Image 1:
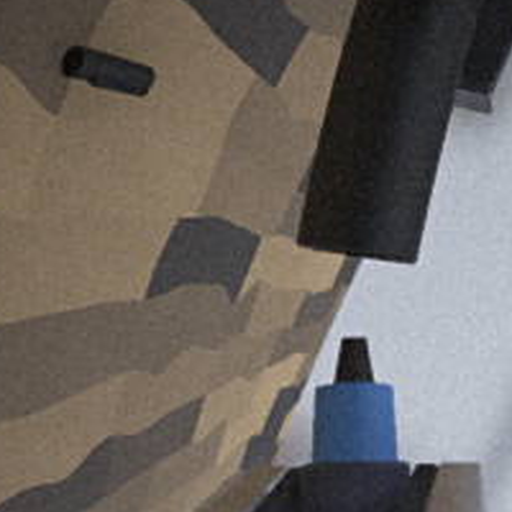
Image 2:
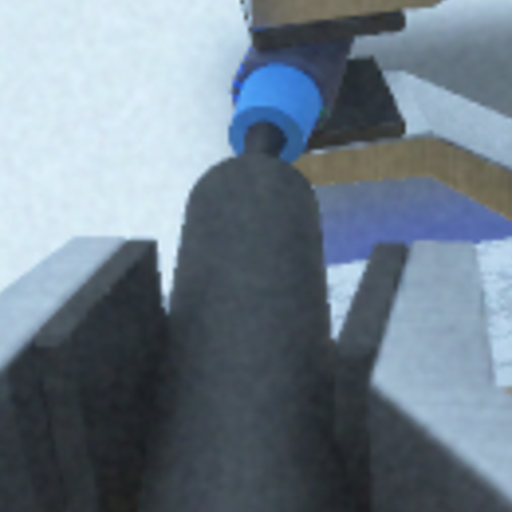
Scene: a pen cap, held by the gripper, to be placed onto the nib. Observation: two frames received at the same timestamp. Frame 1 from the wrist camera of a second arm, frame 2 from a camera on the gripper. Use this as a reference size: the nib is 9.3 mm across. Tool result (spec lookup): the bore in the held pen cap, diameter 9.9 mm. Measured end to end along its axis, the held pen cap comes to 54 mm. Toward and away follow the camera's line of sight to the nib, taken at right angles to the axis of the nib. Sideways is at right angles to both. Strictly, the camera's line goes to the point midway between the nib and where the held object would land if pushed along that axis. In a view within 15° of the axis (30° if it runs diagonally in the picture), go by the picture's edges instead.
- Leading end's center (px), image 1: (356, 254)
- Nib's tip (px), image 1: (354, 338)
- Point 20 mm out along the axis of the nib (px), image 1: (359, 168)
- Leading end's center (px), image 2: (252, 216)
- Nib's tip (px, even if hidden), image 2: (255, 166)
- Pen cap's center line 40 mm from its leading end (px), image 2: (246, 479)
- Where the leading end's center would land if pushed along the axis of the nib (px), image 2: (270, 163)
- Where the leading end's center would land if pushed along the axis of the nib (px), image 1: (354, 335)
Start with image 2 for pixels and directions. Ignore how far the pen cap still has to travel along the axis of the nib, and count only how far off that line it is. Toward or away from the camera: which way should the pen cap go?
Away from the camera
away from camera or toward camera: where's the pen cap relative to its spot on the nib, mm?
toward camera, 1.1 mm
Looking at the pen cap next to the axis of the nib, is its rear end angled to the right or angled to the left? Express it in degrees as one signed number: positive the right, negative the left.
+6.6
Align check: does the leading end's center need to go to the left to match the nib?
Yes
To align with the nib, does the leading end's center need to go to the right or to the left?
Left
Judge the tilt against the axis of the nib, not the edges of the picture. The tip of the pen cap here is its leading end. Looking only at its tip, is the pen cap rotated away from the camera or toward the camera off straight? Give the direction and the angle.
Away from the camera, 17.2°
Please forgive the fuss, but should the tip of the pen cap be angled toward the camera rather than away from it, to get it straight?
Yes
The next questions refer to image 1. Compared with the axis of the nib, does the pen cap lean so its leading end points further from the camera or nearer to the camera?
Further
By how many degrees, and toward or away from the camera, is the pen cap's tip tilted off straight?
15.7 degrees, away from the camera.
